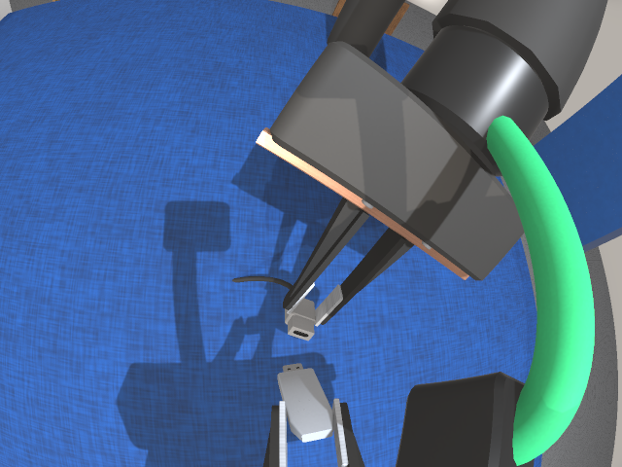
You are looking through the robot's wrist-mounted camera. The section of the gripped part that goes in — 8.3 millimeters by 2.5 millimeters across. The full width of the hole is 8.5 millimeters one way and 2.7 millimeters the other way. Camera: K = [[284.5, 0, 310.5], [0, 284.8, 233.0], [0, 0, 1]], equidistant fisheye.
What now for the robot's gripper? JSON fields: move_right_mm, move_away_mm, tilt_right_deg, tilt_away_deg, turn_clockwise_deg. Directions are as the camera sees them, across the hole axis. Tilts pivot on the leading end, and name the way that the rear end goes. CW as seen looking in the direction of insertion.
{"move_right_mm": 4.5, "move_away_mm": 8.2, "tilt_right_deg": -11, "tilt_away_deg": 18, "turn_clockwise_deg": 28}
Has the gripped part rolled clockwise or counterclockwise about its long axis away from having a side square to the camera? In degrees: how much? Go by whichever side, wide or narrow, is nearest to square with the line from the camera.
11.2° clockwise
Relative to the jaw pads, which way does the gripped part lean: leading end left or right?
Left
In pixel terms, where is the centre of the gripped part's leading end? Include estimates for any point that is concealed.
(292, 366)
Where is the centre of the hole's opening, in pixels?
(300, 333)
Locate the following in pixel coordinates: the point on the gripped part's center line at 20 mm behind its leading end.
(302, 396)
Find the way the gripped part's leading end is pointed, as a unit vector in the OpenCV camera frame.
[-0.25, -0.15, 0.96]
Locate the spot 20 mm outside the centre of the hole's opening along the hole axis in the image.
(302, 365)
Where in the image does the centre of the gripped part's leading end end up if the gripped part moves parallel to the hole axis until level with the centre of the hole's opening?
(291, 322)
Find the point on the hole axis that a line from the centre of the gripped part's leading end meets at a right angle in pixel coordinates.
(303, 376)
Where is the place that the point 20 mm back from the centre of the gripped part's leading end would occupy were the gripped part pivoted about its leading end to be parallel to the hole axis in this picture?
(293, 407)
